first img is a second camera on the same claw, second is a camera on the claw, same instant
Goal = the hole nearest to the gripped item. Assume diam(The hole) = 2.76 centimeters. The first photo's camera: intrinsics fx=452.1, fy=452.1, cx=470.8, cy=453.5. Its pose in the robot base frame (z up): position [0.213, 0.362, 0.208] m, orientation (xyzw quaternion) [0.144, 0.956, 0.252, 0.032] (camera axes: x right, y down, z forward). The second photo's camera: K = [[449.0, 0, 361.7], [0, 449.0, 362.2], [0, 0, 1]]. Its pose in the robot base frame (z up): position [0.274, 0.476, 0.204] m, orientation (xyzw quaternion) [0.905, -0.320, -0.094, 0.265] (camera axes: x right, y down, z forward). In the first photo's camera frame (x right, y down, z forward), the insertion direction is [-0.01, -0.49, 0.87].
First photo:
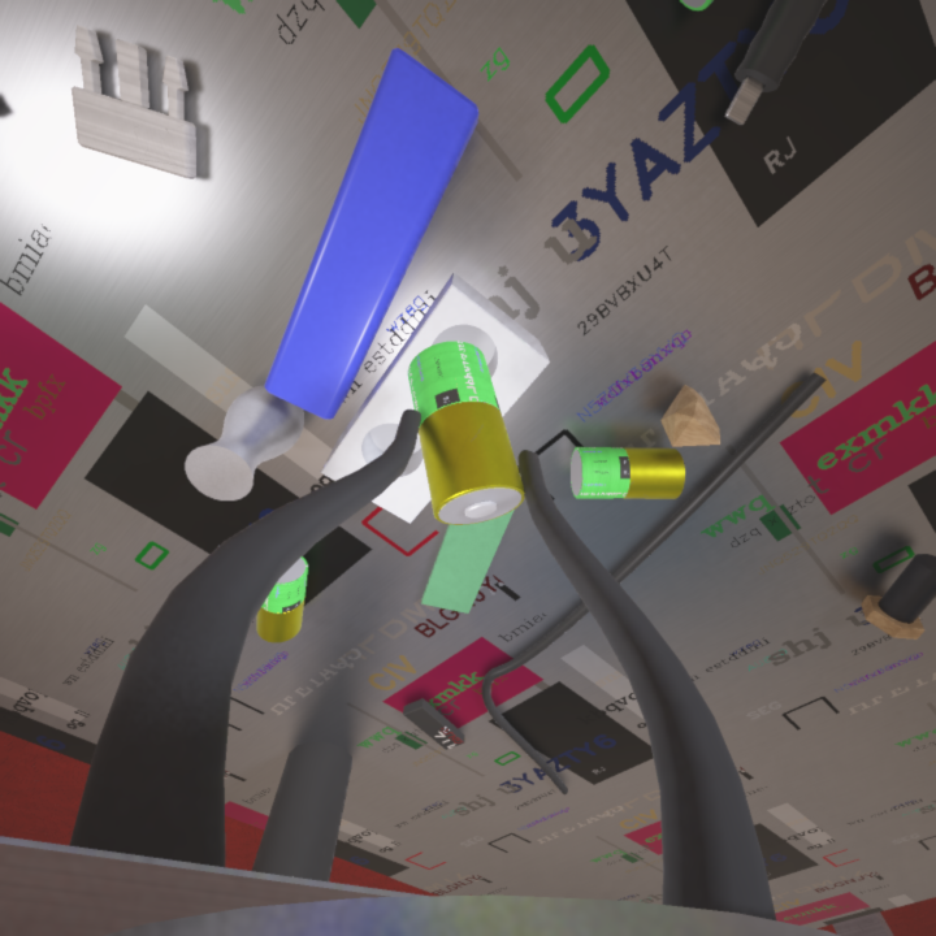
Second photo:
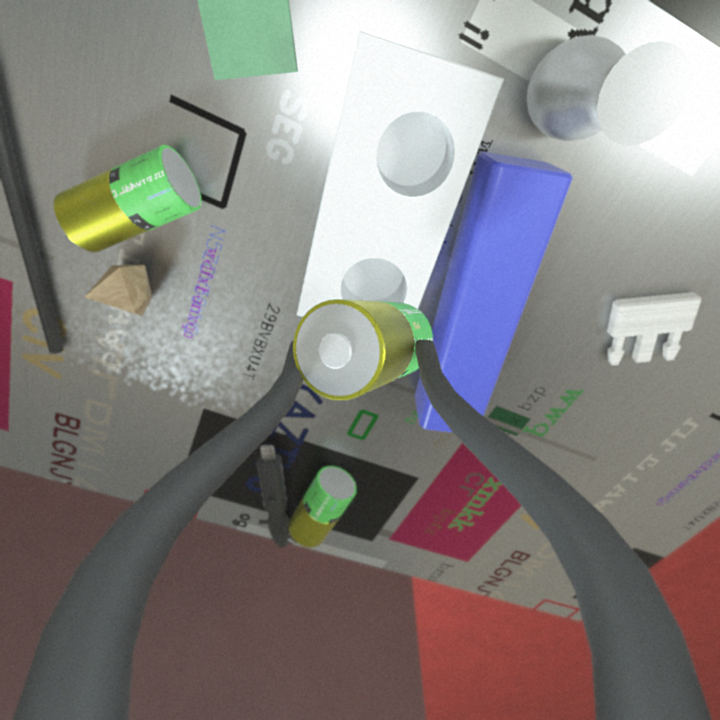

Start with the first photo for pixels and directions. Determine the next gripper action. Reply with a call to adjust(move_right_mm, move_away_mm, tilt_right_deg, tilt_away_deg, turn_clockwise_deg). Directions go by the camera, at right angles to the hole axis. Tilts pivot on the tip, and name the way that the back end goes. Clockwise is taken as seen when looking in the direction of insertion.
adjust(5.9, 6.8, -14, -31, 0)
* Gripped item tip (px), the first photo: [446, 368]
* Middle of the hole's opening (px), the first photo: [463, 359]
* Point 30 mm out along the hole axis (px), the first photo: [463, 386]
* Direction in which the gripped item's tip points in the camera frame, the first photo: [-0.21, -0.86, 0.47]
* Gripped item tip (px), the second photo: [397, 338]
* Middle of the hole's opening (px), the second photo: [373, 290]
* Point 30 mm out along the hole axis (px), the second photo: [375, 324]
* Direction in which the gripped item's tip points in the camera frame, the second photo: [0.38, -0.11, 0.92]
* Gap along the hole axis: 32 mm
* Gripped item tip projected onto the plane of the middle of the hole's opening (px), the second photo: [392, 300]
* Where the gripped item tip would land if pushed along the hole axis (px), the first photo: [449, 341]
